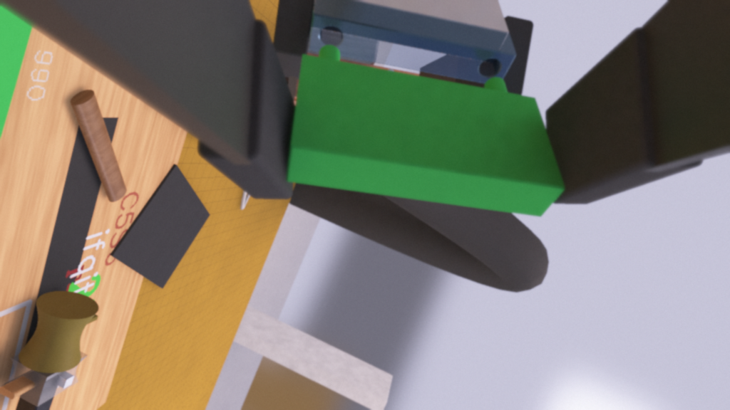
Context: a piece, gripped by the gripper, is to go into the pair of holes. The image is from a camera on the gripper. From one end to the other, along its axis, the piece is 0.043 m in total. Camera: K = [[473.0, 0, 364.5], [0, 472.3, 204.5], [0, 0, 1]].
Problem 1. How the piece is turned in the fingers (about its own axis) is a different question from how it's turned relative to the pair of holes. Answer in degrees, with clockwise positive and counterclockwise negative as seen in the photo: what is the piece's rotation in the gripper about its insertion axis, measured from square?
+12°

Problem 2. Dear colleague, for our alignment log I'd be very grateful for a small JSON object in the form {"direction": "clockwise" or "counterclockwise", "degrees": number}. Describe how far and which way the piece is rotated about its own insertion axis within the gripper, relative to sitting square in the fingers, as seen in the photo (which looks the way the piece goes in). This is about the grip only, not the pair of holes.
{"direction": "clockwise", "degrees": 12}

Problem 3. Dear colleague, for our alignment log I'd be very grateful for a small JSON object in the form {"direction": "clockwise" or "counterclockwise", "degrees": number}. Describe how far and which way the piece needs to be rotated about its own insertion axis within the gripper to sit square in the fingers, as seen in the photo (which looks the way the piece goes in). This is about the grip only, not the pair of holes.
{"direction": "counterclockwise", "degrees": 12}
